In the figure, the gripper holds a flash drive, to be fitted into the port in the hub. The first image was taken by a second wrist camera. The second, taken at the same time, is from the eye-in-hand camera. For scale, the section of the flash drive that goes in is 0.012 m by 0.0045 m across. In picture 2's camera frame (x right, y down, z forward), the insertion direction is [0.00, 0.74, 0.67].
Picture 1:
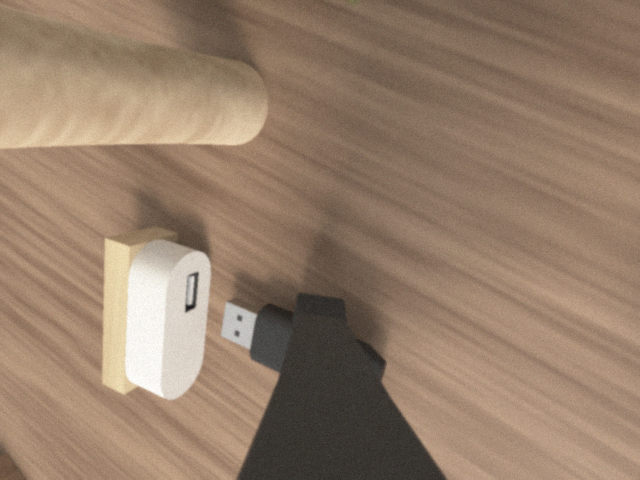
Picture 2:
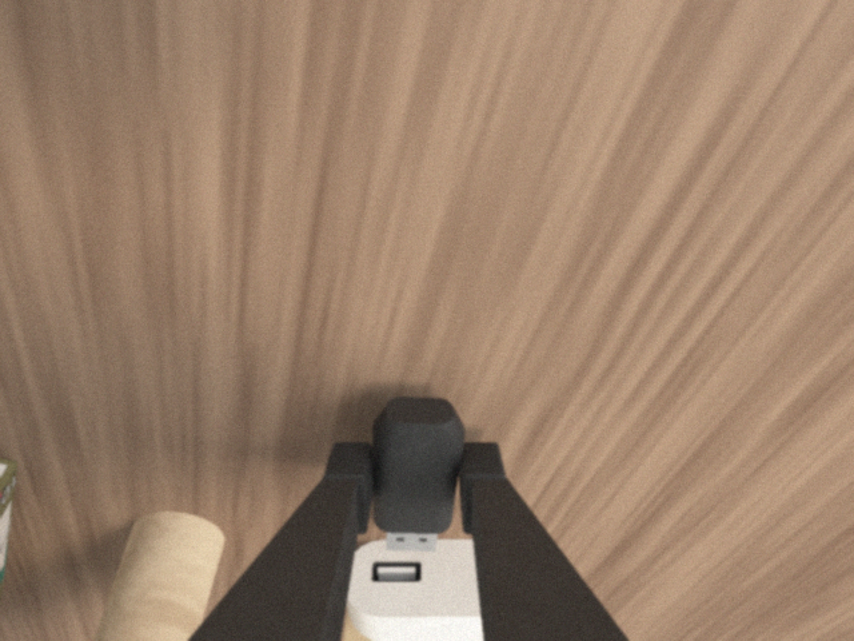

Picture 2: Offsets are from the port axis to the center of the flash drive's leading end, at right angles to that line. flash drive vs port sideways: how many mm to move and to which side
4 mm, left
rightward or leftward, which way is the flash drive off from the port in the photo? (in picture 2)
rightward
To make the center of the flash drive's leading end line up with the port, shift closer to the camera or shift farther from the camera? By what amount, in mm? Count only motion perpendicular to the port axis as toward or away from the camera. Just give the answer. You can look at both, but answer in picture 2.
0 mm
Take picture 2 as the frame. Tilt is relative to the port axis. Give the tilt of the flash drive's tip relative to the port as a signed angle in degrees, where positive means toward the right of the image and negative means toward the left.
-3°
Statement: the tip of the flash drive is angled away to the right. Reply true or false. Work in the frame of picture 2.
false
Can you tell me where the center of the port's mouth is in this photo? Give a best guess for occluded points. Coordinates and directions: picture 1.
(191, 292)
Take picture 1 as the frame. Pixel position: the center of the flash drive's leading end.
(227, 316)
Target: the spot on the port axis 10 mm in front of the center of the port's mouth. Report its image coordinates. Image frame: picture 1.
(217, 301)
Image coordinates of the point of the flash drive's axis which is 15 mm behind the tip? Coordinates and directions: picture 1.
(268, 334)
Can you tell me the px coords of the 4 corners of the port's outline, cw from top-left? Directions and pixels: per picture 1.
(188, 276), (198, 272), (195, 307), (185, 312)
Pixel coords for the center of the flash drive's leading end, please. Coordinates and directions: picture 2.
(411, 542)
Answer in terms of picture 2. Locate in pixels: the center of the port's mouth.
(396, 571)
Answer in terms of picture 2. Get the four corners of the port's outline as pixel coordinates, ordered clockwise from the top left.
(373, 563), (420, 563), (420, 580), (372, 580)
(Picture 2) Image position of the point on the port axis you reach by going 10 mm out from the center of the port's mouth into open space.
(395, 552)
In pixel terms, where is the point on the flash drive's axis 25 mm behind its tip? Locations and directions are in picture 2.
(414, 485)
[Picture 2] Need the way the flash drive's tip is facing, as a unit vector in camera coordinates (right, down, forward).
[-0.05, 0.74, 0.67]
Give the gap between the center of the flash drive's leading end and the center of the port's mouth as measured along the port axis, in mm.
14
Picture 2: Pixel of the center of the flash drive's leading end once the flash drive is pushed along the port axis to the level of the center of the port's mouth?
(411, 569)
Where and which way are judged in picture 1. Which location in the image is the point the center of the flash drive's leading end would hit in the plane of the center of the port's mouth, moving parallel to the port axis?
(192, 303)
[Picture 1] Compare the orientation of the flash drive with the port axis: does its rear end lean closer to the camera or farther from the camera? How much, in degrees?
1 degree farther
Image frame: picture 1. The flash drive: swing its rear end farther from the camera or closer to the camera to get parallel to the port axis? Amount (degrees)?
1 degree closer
